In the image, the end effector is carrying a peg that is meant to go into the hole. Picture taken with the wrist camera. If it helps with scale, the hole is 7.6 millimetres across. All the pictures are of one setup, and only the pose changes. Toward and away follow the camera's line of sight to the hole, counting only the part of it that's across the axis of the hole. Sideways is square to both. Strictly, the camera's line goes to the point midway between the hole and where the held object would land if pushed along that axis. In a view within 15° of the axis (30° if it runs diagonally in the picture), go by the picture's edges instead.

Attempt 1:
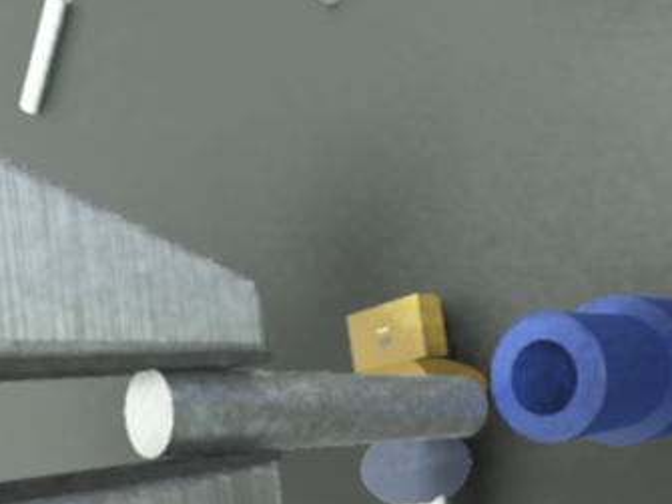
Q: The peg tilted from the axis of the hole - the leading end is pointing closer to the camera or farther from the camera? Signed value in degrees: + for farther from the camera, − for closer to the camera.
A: 0
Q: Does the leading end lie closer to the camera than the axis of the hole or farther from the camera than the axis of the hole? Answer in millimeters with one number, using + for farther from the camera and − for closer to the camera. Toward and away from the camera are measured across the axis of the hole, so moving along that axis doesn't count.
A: 9.0
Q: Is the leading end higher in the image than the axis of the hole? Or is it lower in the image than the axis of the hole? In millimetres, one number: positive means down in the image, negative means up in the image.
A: 2.0
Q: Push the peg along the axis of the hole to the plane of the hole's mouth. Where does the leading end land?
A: (471, 405)
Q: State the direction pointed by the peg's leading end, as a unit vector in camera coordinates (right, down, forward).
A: [0.68, -0.04, 0.73]

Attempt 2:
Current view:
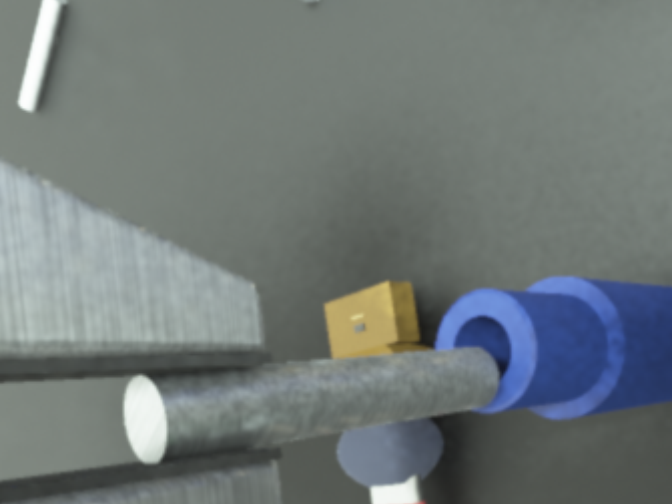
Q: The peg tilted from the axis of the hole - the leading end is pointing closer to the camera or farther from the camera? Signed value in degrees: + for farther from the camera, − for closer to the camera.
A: -3
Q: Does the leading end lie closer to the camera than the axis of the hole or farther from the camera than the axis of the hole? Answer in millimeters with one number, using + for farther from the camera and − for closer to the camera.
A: -0.2
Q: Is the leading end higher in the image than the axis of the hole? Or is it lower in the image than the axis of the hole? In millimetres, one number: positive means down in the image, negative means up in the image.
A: 2.7
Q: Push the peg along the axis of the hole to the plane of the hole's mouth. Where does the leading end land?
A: (484, 376)
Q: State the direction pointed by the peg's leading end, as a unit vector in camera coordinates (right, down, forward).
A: [0.72, -0.14, 0.68]

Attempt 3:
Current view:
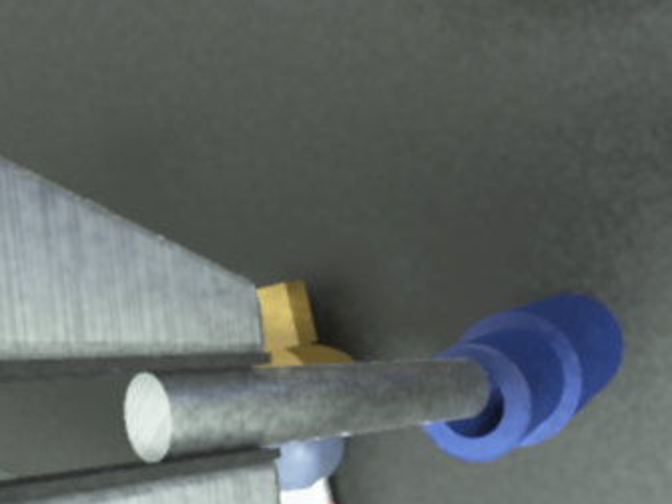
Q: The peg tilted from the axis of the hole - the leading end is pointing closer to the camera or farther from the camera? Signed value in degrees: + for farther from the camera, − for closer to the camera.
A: -12
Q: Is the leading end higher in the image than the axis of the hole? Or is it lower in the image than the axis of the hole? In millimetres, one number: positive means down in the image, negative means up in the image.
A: -1.8
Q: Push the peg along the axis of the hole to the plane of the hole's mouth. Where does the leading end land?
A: (468, 385)
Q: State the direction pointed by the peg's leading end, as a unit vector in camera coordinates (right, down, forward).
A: [0.69, -0.10, 0.72]

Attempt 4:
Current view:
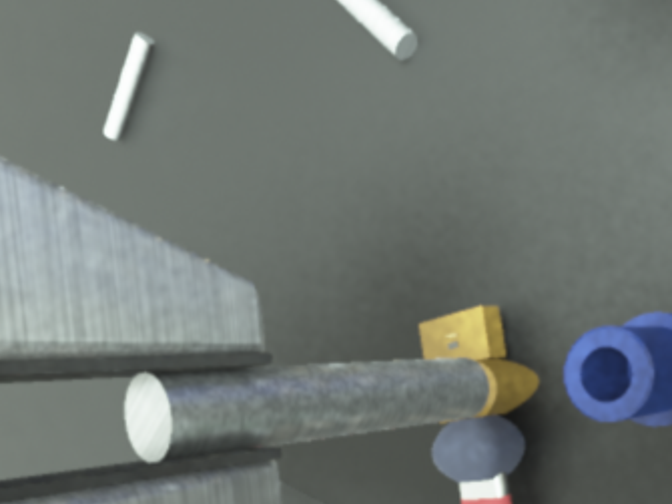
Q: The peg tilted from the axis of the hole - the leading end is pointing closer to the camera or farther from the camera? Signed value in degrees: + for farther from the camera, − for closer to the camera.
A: 0
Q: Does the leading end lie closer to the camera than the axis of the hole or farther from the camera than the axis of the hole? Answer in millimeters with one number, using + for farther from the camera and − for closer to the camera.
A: 0.0
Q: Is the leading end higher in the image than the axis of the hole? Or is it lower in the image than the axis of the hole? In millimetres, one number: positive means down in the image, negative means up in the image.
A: 0.0
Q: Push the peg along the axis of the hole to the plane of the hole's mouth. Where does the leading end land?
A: (605, 374)
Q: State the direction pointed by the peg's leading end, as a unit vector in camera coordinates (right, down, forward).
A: [0.69, -0.10, 0.72]

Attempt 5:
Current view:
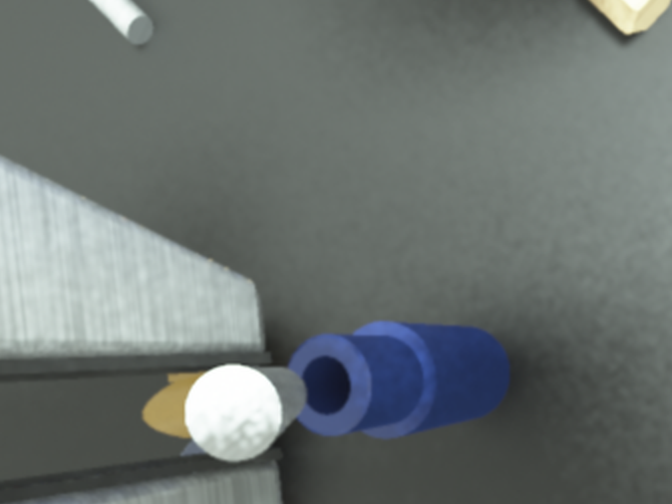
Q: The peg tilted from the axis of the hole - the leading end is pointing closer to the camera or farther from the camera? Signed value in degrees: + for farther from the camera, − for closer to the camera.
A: 32
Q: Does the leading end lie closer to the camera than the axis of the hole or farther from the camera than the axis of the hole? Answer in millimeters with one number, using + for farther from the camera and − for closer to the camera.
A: 0.0
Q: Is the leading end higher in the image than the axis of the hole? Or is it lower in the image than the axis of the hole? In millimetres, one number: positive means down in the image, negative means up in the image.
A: 0.6
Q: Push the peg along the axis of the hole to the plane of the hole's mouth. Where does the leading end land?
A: (326, 390)
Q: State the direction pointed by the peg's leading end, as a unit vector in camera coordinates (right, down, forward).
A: [-0.05, -0.09, 0.99]

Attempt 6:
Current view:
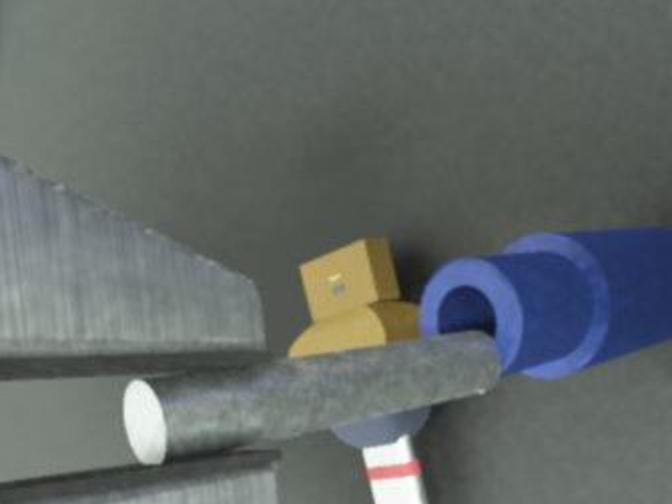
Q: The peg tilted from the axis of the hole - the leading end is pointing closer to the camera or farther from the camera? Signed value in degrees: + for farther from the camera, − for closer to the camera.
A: -5
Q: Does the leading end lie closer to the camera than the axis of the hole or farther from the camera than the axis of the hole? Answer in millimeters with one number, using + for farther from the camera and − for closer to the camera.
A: -0.6
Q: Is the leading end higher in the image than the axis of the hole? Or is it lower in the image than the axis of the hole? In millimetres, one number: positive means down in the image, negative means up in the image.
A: 4.2
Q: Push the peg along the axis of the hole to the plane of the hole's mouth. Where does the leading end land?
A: (479, 361)
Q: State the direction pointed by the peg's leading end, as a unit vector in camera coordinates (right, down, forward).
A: [0.73, -0.19, 0.66]

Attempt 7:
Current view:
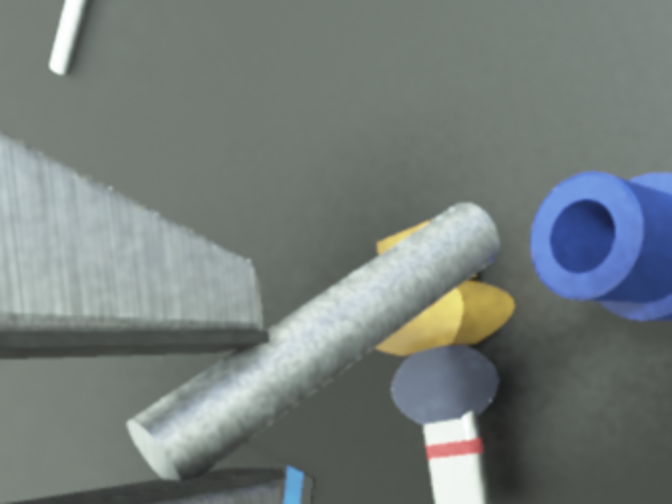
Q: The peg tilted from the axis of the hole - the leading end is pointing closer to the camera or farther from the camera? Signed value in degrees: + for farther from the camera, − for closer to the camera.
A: -2
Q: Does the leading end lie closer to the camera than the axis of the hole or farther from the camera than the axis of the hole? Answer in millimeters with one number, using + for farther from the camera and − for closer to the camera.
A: 3.7
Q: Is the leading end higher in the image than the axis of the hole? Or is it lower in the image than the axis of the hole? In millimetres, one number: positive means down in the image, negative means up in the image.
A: 1.4
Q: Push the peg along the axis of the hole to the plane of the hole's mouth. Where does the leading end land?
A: (548, 245)
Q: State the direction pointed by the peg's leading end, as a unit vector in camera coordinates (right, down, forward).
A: [0.69, -0.57, 0.45]
